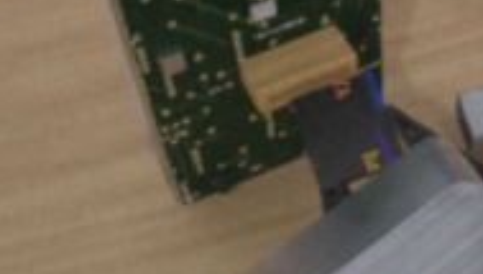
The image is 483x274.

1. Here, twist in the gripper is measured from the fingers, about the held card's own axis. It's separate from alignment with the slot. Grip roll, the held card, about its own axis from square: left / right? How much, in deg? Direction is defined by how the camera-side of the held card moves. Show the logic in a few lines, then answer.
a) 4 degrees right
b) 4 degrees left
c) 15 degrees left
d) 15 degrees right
Across its leading end, its midline runs from [290, 100] to [371, 71]
Square in the fingers, that would run from [295, 106] to [367, 65]
So it's rolled about 15° right
Final answer: d

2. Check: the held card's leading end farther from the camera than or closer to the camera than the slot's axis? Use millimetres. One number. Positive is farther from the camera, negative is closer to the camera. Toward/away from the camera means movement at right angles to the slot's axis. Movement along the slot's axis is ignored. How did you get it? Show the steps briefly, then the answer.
Leading end at [331, 86], slot at [309, 85]
Gap along the axis ≈ 3.3 mm
Pushed straight in, it lands at [325, 78]
Its miss has a component of 3.2 px farther from the camera
Scale that way ≈ 2.17 px/mm
Offset = 3.2 / 2.17 = 1.5 mm
Final answer: +1.5

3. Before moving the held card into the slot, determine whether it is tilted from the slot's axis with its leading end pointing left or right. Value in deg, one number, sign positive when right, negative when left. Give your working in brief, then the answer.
Leading end at [331, 86]
30 mm back along its center line: [361, 170]
If it were straight, that would be at [383, 162]
The difference has a component of 22.7 px left
At about 3.85 px/mm, that's 22.7 / 3.85 = 5.9 mm
Its back end leans asin(5.9 / 30) = 11° that way, so its leading end points right
Final answer: +11

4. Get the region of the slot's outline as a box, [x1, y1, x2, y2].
[268, 65, 349, 105]

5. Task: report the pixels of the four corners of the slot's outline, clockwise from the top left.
[268, 97], [349, 65], [349, 72], [269, 105]

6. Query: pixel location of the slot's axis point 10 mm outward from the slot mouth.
[325, 109]

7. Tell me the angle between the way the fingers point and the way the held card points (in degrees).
12

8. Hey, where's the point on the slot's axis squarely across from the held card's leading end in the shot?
[314, 93]
